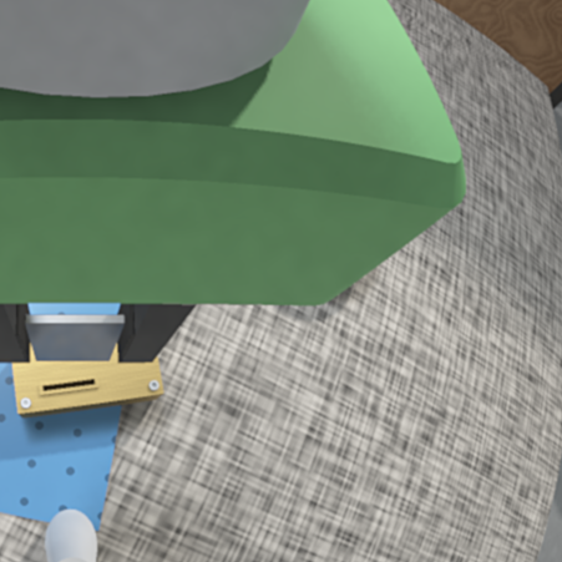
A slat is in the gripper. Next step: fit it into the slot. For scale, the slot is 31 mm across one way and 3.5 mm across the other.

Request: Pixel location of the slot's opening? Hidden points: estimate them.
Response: [68, 385]
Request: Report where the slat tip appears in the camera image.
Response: [72, 358]
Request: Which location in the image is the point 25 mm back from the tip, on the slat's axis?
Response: [73, 343]
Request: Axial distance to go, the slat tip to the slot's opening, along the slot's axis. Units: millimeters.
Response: Unclear from nearly end-on: about 73 to 103 mm. A side view would help.
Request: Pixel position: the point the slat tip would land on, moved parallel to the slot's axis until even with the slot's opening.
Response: [71, 390]
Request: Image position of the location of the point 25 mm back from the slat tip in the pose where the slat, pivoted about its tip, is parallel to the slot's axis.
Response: [73, 343]
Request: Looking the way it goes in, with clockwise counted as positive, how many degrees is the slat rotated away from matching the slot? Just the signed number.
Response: +8
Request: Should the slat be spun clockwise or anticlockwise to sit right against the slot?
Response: anticlockwise
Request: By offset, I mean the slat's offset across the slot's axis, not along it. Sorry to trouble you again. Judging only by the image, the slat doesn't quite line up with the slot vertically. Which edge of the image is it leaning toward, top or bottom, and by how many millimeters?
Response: Bottom, 3.4 mm
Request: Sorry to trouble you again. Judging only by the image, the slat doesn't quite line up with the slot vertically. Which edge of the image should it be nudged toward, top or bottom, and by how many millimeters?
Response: Top, 3.4 mm
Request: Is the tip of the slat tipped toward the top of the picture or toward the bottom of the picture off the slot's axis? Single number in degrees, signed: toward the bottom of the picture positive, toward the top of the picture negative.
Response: 0
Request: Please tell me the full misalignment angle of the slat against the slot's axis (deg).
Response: 0
